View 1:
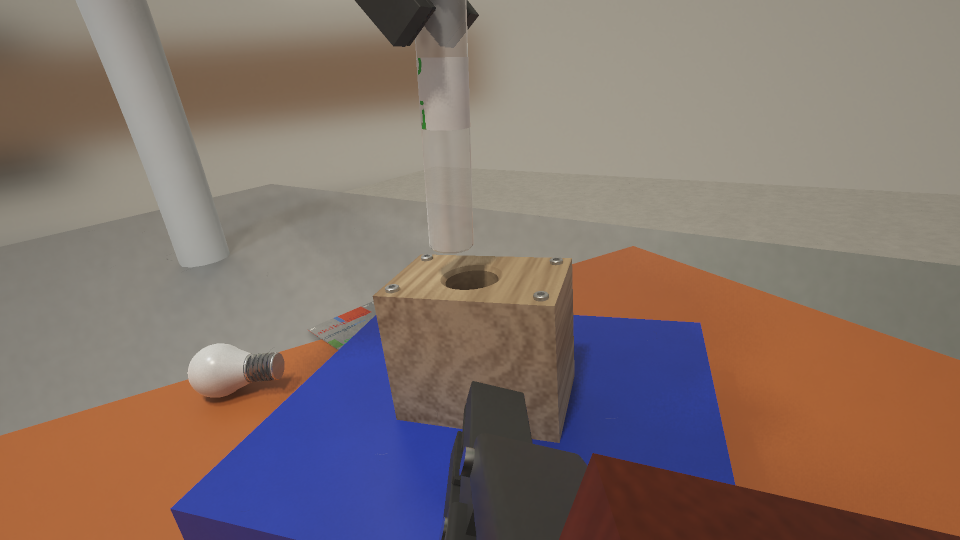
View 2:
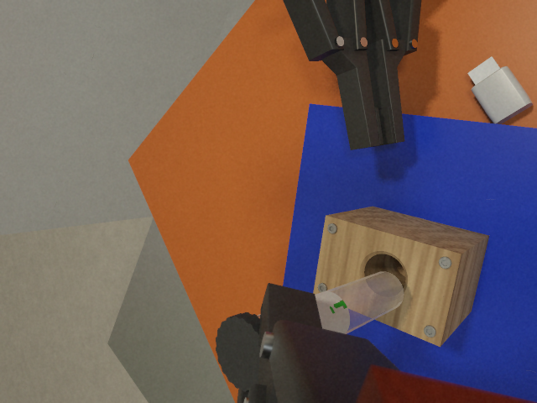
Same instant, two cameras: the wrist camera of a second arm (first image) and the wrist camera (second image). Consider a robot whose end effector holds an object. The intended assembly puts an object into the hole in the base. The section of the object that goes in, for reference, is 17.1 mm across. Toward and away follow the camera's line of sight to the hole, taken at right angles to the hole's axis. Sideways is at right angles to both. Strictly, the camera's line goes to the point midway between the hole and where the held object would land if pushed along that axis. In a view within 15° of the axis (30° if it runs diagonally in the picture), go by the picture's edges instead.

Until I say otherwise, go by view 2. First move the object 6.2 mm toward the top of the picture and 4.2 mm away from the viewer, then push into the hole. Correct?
Not yet. Swing the object's back end 3.6° toward the bottom of the picture and 2.6° toward the viewer, pivoting on its tip. Then make that move, and push it straight in.
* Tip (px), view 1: (451, 246)
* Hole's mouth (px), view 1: (471, 276)
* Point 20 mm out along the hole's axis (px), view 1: (466, 227)
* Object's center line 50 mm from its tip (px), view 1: (444, 111)
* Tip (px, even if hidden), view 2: (386, 290)
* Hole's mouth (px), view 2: (382, 276)
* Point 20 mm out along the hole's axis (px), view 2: (364, 285)
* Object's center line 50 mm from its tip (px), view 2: (321, 318)
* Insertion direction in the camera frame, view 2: [0.61, -0.07, 0.79]
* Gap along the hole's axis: 12.0 mm
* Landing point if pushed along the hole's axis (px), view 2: (396, 284)
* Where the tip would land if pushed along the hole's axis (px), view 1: (455, 274)
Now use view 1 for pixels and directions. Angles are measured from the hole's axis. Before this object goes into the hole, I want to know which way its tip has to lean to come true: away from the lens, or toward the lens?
Toward the lens
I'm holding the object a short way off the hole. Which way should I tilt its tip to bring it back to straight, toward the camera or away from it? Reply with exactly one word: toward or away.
toward
